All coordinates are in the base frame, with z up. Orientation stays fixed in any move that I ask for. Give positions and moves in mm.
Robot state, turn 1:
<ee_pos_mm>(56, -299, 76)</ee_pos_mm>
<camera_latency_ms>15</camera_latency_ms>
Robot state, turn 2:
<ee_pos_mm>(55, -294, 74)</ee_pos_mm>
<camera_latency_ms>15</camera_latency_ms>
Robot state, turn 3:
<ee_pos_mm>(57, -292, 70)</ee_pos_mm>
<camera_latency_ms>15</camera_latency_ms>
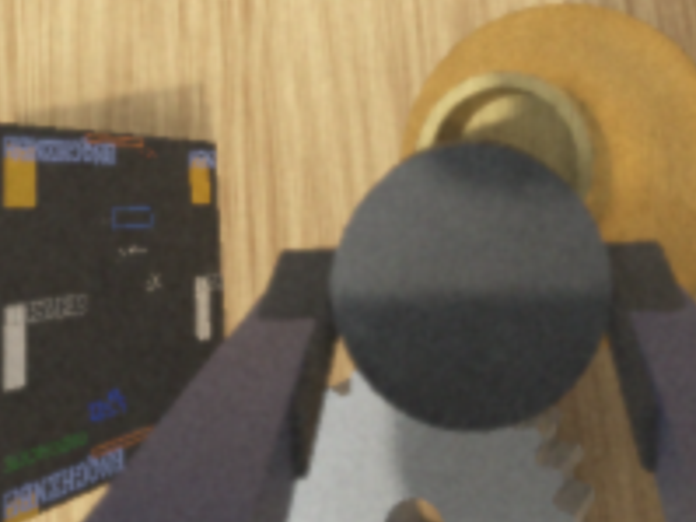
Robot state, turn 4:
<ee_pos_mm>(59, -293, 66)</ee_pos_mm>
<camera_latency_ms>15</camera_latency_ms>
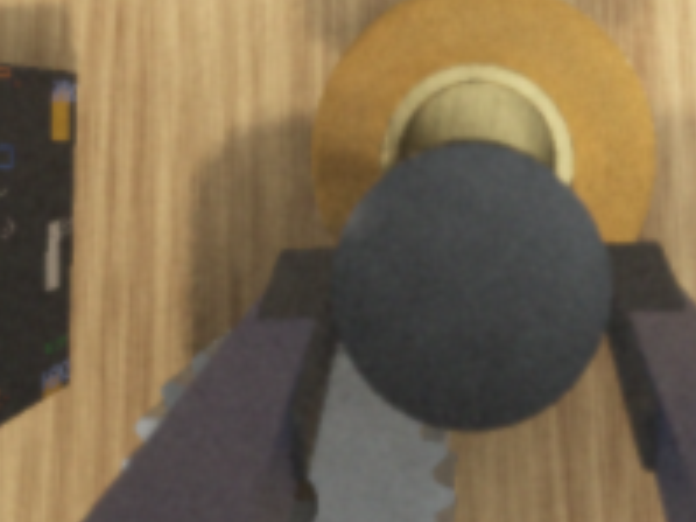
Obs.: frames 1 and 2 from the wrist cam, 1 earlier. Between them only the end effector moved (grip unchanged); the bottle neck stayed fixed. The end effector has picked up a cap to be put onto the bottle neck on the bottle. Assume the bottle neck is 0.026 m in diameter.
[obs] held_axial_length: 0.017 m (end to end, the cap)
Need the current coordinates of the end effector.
(59, -293, 66)

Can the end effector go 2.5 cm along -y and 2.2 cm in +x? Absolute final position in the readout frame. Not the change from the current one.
(81, -318, 66)

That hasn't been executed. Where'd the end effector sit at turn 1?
(56, -299, 76)

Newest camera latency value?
15 ms
